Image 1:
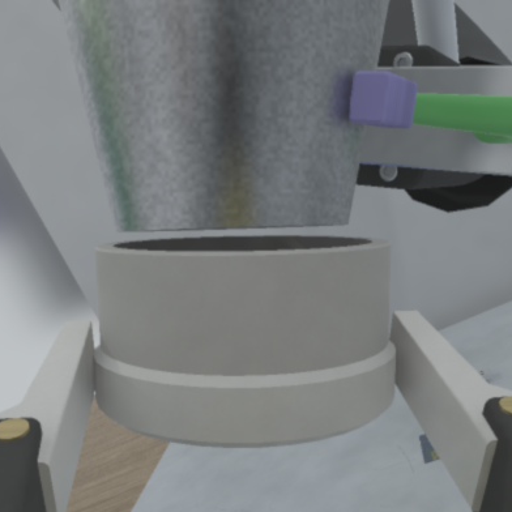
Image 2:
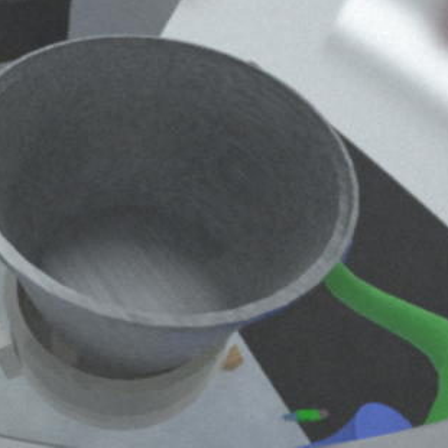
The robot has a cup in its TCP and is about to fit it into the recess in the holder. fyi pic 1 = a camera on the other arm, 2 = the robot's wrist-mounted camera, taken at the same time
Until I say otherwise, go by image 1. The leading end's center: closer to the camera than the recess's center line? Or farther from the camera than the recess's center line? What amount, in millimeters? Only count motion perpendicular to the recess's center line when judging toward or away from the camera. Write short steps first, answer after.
Image 1: leading end at [232, 228], recess at [242, 242]
Image 2: leading end at [135, 280], recess at [122, 281]
Let g be the gap along the axis, d the offset away from image 1's camera, and s the offset to the right in image 1
s ≈ -2.0 mm
In image 1 it looks 2.8 mm out along the axis: 1.0 g + 0.06 d = 2.8
In image 2 it looks 0.7 mm out along the axis: 0.53 g - 0.72 d - 0.46 s = 0.7
Solving: g = 2.7 mm, d = 2.3 mm
Answer: 2.3 mm farther
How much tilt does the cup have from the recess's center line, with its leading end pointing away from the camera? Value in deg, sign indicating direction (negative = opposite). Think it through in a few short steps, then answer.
Leading end at [232, 228]
30 mm back along its center line: [227, 75]
If it were straight, that would be at [229, 73]
The difference has a component of 1.5 px farther from the camera
At about 1.15 px/mm, that's 1.5 / 1.15 = 1.3 mm
Its rear end leans asin(1.3 / 30) = 2° that way, so its leading end points closer to the camera
Answer: -2
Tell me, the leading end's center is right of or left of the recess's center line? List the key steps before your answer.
Leading end at [232, 228], recess at [242, 242]
Gap along the axis ≈ 2.7 mm
Pushed straight in, it lands at [232, 241]
Its miss has a component of 9.9 px left
Scale that way ≈ 4.92 px/mm
Offset = 9.9 / 4.92 = 2.0 mm
Answer: left
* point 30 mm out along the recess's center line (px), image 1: [240, 85]
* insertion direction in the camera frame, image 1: [0.02, 0.98, 0.17]
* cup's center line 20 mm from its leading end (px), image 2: [145, 230]
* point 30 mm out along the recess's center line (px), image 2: [130, 199]
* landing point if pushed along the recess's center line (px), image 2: [134, 285]
